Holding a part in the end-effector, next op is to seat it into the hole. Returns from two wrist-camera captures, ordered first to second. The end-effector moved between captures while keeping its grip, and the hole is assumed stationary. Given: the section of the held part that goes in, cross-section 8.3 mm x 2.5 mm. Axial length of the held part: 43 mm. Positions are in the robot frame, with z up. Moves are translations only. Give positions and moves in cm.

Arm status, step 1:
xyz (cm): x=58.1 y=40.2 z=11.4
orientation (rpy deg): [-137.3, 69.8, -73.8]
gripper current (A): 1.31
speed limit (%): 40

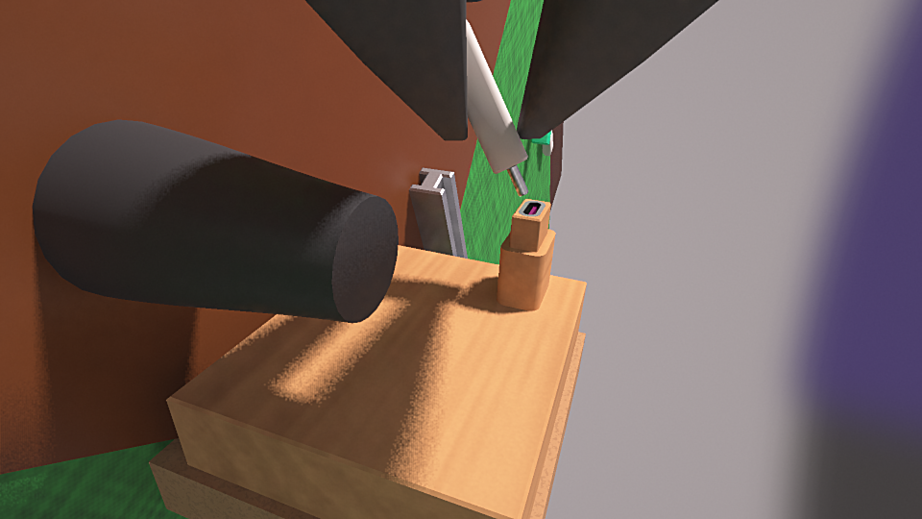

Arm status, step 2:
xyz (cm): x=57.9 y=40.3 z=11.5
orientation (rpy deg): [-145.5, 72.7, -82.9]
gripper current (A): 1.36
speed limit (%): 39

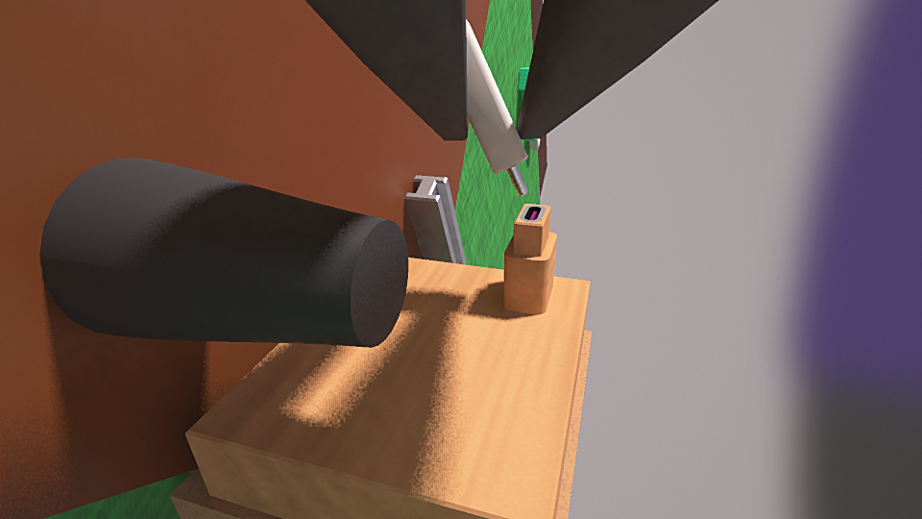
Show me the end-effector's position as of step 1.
x=58.1 y=40.2 z=11.4
